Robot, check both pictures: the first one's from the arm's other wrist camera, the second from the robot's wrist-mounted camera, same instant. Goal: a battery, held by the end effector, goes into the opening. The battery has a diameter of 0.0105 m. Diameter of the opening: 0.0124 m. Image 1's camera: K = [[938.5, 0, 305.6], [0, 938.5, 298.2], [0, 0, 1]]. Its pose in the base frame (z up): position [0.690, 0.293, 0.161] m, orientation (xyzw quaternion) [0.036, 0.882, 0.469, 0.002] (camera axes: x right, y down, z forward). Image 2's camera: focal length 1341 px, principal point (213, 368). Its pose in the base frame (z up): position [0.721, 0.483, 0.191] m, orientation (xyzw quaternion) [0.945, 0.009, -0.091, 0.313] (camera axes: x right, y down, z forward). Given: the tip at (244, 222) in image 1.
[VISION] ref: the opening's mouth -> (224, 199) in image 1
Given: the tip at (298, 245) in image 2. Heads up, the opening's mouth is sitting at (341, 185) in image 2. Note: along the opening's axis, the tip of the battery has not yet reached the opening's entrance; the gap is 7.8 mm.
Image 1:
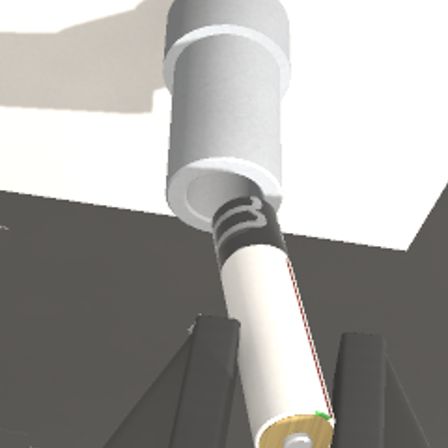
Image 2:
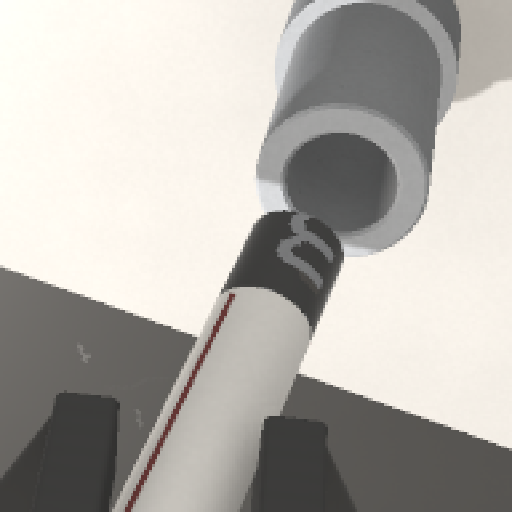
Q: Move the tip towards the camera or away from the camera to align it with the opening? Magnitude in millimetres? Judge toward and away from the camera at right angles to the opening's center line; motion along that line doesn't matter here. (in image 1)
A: Away, 3.8 mm
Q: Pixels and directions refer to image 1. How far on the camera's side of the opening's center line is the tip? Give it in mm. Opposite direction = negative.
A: +3.8
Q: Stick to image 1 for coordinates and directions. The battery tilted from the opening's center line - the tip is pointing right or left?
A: Left
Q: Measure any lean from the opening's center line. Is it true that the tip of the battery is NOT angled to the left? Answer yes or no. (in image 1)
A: no
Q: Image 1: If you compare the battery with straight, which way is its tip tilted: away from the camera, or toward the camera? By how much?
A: Away from the camera, 13.4 degrees
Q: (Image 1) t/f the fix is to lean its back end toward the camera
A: false
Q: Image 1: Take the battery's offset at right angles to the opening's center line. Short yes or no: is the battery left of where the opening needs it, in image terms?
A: No
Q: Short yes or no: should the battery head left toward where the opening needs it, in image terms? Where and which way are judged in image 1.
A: Yes
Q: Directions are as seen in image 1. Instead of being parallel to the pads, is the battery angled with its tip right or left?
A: Left
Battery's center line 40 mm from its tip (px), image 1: (290, 415)
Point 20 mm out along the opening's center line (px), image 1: (221, 299)
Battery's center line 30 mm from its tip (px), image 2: (201, 456)
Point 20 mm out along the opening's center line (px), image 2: (320, 283)
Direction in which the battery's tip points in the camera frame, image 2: [0.34, -0.72, 0.61]
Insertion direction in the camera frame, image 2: [0.18, -0.59, 0.79]
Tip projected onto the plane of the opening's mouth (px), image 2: (306, 209)
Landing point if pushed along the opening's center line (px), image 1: (244, 184)
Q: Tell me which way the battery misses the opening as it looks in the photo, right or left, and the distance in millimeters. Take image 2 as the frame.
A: Left, 3.1 millimeters
